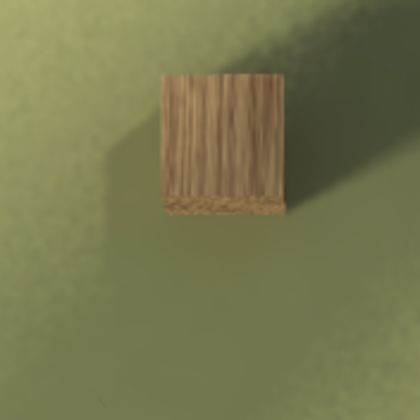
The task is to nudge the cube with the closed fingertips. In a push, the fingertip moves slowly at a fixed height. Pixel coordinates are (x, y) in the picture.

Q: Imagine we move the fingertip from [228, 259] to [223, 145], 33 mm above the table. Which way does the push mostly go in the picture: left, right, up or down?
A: up

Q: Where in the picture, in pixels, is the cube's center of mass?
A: [224, 146]

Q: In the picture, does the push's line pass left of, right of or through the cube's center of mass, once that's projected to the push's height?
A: Through it

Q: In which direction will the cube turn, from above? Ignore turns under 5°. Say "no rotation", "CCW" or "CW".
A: no rotation
